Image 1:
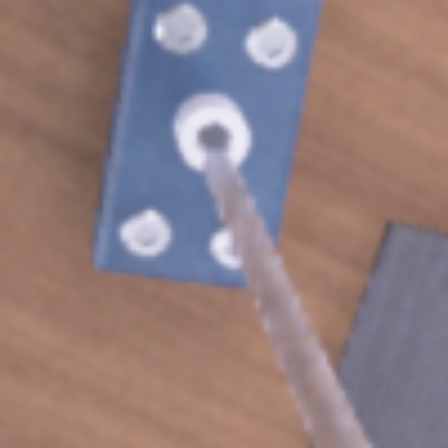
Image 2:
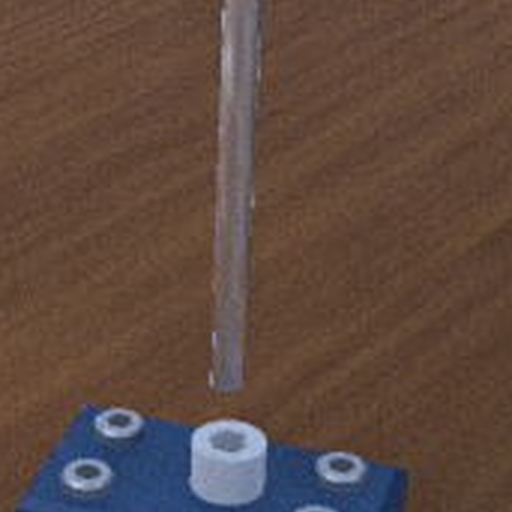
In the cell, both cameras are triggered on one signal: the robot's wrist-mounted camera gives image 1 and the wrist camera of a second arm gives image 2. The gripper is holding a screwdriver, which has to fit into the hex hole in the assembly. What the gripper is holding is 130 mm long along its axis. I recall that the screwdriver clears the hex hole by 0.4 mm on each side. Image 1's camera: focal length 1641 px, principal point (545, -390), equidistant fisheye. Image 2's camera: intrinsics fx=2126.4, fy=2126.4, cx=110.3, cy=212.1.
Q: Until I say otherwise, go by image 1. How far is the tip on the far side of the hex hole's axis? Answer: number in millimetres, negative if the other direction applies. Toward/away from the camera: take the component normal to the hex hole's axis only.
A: 0.4
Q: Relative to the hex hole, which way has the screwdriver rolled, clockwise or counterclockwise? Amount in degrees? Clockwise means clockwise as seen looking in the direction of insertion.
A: Can't tell exactly from this view: somewhere between 38° clockwise and 4° clockwise. I'd look again from closer, or from another side.
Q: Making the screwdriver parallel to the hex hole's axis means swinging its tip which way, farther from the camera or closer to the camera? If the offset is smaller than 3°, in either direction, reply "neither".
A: neither
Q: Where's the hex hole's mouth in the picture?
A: (214, 139)
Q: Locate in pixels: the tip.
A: (217, 163)
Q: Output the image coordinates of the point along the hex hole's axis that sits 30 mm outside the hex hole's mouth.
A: (256, 247)
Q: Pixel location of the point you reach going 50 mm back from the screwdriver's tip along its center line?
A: (316, 390)
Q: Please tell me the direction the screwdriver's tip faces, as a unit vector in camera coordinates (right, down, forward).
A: [-0.32, 0.01, 0.95]
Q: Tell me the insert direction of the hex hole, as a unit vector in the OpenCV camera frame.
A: [-0.30, 0.01, 0.95]
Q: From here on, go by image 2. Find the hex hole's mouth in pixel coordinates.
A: (229, 441)
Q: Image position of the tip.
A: (226, 385)
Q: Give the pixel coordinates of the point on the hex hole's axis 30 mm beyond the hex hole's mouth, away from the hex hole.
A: (243, 149)
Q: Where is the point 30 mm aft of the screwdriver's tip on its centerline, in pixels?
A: (239, 87)
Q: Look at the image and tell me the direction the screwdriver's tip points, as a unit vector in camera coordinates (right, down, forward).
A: [-0.01, 0.88, 0.47]
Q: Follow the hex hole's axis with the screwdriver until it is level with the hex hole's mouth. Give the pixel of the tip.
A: (223, 438)
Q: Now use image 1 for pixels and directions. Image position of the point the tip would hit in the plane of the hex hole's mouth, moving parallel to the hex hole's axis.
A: (210, 145)
